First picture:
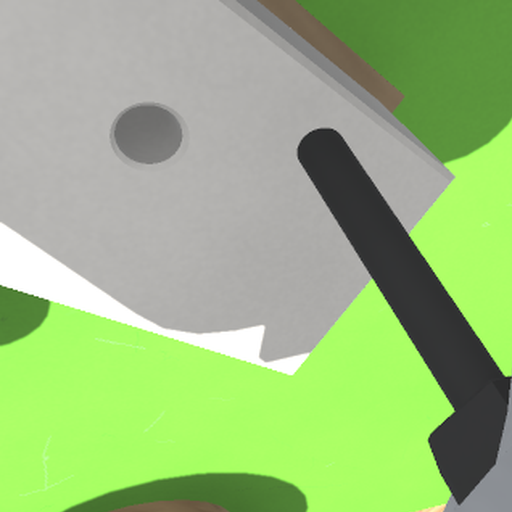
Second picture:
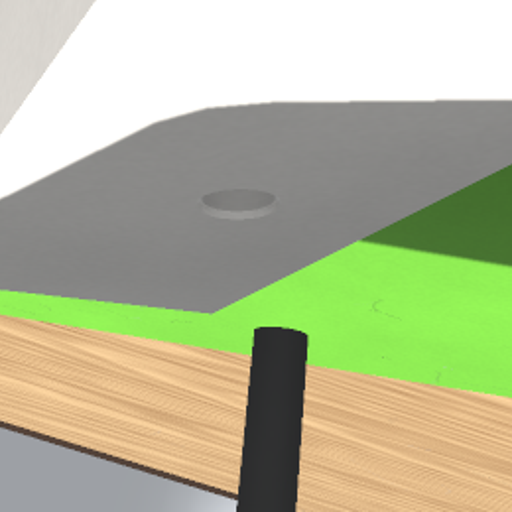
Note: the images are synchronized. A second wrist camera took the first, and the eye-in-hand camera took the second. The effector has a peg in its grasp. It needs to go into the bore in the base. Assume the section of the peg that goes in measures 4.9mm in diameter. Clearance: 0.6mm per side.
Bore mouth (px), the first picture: (150,137)
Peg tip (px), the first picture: (320,149)
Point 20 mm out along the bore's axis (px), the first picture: (224,254)
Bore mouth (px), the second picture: (238,204)
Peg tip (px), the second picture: (281,333)
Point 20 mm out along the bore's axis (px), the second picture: (245,474)
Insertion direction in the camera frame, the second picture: [-0.01, -0.86, 0.51]
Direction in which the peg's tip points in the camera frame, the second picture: [0.12, -0.86, 0.50]
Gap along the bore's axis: 7.4 mm
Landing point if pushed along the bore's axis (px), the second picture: (277,253)
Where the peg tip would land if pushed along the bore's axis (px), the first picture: (291,115)

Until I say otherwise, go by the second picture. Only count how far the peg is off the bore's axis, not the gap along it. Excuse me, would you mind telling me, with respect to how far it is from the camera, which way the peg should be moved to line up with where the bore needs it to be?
Nearer the camera

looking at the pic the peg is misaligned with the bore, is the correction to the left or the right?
to the left

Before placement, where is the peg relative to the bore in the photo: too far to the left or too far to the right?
It's too far to the right.

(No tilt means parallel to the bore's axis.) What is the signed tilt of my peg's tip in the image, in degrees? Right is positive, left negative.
8°

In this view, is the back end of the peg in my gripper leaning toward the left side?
Yes

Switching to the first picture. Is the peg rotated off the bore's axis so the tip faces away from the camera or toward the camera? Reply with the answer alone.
Toward

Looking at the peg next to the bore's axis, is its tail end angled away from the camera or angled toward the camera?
Away
